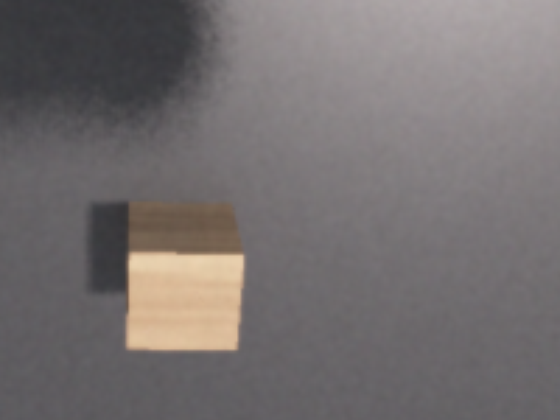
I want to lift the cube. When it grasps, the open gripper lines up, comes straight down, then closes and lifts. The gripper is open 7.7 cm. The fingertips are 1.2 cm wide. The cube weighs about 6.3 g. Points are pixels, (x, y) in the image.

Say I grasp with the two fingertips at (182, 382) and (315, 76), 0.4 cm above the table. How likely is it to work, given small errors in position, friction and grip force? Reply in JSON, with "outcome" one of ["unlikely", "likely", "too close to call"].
{"outcome": "too close to call"}
